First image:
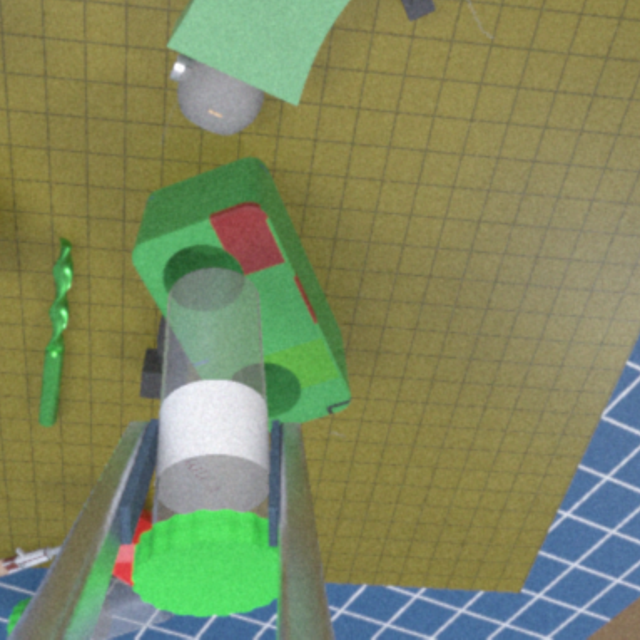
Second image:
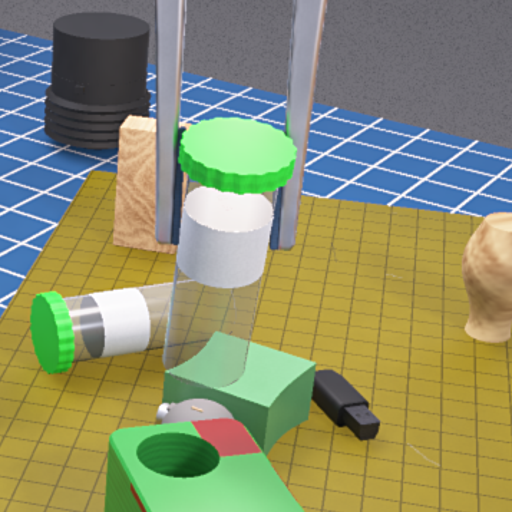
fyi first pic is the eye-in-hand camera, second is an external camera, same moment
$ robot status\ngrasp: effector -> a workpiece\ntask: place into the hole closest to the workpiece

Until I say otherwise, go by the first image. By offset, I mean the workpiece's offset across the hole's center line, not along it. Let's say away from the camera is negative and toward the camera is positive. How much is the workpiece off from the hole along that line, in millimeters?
+11.9 mm
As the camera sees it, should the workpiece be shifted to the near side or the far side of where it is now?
the far side
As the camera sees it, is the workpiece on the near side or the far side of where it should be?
the near side
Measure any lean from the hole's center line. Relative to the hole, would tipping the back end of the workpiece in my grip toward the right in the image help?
No
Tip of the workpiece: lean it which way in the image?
Right
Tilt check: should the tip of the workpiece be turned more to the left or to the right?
right
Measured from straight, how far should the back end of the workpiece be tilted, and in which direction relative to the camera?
8.5°, toward the camera
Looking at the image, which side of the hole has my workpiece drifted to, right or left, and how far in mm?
Right, 3.6 mm
